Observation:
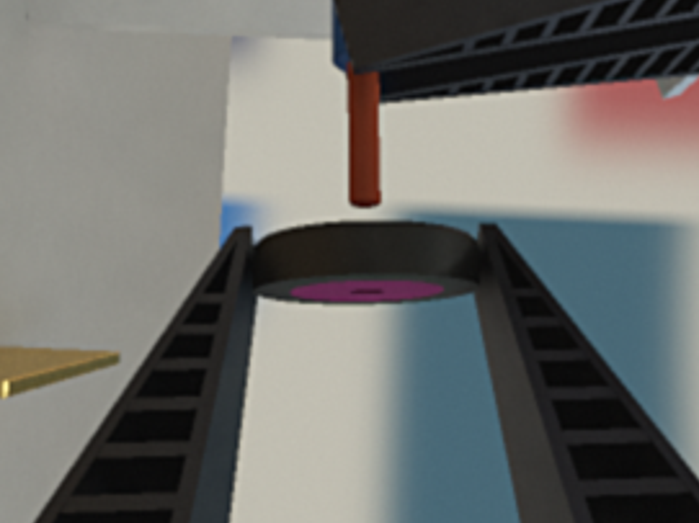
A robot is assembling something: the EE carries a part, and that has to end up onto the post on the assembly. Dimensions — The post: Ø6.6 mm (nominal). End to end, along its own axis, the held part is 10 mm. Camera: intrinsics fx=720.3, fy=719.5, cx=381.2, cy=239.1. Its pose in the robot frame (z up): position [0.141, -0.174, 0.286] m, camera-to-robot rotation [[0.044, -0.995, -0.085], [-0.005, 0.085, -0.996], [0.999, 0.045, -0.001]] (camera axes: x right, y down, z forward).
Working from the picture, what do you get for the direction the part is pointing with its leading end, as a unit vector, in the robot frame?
[0.96, -0.29, -0.07]

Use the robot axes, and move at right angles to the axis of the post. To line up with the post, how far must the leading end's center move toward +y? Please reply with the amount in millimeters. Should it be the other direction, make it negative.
0.0

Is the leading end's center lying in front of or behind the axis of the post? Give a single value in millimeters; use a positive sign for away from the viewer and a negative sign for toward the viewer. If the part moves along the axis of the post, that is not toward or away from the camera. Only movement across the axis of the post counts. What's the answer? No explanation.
-0.1

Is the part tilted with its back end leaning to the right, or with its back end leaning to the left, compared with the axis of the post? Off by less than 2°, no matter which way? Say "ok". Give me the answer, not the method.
ok

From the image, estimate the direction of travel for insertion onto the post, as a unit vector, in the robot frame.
[0.96, -0.29, -0.07]

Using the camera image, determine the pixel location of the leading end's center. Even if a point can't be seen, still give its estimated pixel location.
[366, 244]

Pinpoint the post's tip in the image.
[365, 205]

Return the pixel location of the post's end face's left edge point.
[351, 205]

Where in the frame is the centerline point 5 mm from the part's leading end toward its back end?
[366, 269]

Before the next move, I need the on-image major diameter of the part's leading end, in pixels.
223 px

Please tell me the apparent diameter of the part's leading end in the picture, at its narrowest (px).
44 px

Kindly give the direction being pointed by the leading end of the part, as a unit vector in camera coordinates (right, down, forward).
[-0.02, -0.98, 0.20]

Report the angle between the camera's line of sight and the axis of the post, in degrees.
75°

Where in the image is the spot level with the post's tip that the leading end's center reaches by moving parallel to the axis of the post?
[365, 205]
